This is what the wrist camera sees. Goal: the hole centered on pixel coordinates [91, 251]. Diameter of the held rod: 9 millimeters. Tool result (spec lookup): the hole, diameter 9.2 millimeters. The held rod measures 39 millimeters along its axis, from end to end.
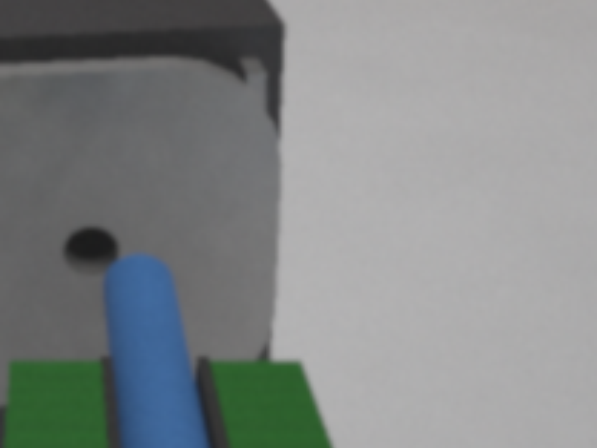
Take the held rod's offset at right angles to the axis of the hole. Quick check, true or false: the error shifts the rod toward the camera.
True

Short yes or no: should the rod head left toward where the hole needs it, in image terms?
Yes

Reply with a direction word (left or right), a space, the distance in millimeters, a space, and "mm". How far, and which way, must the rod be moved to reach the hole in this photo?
left 6.1 mm
